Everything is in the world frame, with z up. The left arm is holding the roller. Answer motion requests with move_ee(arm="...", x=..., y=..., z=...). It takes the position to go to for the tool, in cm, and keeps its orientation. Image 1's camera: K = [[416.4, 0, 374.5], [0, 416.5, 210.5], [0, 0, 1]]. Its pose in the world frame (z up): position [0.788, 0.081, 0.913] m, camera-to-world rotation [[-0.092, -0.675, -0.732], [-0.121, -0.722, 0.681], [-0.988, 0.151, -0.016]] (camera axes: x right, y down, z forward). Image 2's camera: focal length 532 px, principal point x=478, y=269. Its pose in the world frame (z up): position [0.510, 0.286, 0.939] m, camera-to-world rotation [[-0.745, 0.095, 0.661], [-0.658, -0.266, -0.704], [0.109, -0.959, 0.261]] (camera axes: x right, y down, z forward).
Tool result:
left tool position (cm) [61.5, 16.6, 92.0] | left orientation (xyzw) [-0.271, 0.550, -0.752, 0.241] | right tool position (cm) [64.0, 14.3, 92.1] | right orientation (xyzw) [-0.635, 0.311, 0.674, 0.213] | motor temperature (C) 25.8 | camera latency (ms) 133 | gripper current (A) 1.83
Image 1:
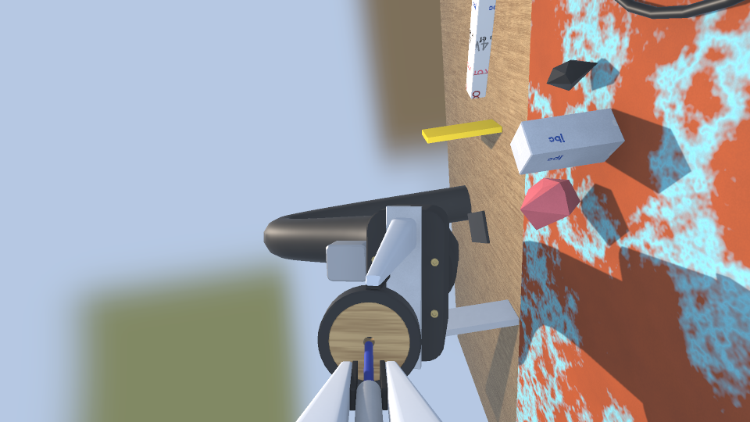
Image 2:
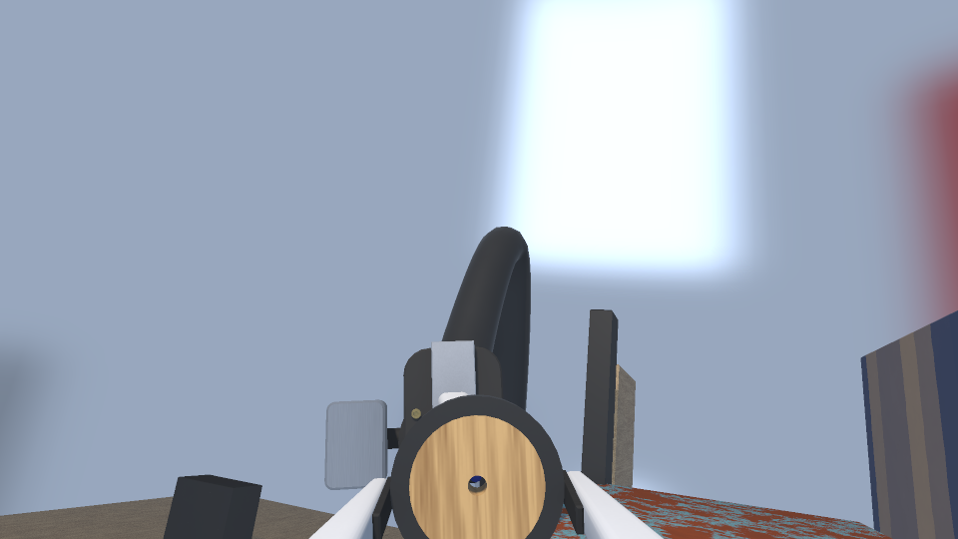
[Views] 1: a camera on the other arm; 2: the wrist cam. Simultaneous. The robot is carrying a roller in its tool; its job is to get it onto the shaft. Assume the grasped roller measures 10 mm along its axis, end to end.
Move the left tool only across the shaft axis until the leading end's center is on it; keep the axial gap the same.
move_ee(arm="left", x=61.5, y=16.6, z=92.0)
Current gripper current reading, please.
1.83 A
